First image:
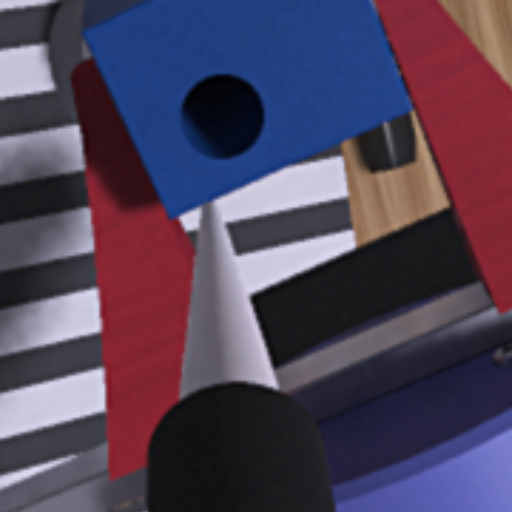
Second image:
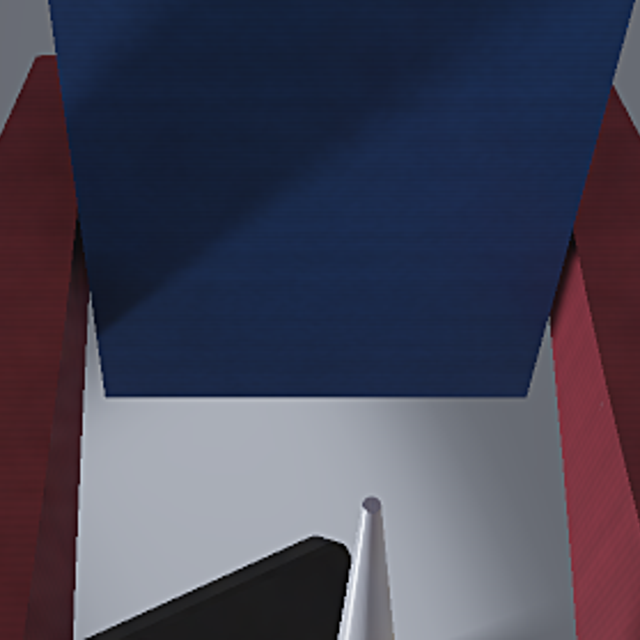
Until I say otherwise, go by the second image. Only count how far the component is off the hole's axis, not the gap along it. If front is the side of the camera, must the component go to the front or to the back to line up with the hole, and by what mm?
To the front, 2.4 mm.

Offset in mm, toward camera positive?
-2.4 mm

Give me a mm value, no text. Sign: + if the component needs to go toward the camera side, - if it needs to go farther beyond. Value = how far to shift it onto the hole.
2.4

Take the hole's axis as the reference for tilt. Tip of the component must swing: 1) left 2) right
2

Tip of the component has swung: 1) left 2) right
1

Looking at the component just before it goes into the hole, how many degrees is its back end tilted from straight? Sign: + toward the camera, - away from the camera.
+4°

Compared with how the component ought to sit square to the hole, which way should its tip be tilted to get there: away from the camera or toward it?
Toward it

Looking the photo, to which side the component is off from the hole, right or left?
Right

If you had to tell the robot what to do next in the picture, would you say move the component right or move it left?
I'd say move it left.

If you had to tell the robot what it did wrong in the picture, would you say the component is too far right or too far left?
I'd say it's too far right.
